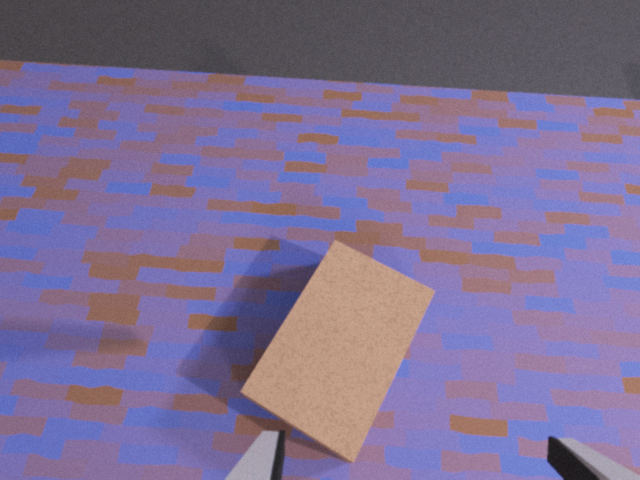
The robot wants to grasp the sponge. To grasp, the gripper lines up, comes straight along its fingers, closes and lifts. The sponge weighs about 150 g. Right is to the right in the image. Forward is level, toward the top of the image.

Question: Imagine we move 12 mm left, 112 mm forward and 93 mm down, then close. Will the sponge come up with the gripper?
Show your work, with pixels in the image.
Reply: Open fingertips: (281, 246) and (411, 249)
Their height above the table: 23 mm
Way in: clear.
The fingers overlap it by 9 mm from their tips.
They meet a corner or a slope.
That's too steep for friction to hold.
Answer: No.
